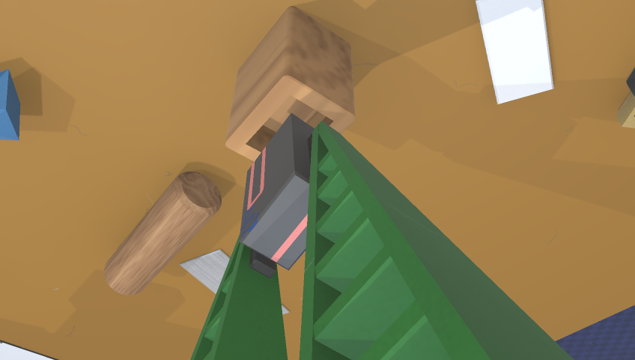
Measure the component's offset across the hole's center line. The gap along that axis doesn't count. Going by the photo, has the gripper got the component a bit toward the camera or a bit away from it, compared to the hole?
A bit away from the camera, 1 mm.
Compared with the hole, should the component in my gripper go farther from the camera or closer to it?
It should go closer to the camera.
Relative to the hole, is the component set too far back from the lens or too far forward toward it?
Too far back from the lens, 1 mm.
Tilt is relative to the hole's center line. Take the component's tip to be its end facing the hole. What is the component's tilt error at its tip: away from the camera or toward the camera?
The tip is off by 21° away from the camera.
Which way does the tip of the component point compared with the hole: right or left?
Left
